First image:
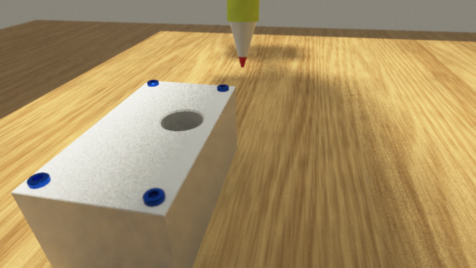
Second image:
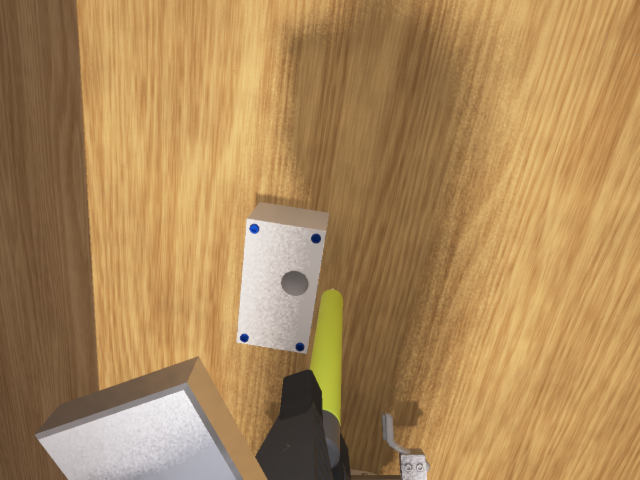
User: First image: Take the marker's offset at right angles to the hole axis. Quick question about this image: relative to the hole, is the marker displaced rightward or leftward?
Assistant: It's displaced rightward.
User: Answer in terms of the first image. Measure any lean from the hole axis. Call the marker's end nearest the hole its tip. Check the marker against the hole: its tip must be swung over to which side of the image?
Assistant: Right
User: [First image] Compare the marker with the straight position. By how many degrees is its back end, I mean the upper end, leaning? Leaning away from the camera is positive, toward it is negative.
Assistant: +7°
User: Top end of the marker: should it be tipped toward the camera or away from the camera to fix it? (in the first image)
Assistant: toward
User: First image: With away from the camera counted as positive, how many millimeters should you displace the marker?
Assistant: -3.6 mm
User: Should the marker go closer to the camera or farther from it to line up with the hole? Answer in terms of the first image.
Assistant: Closer
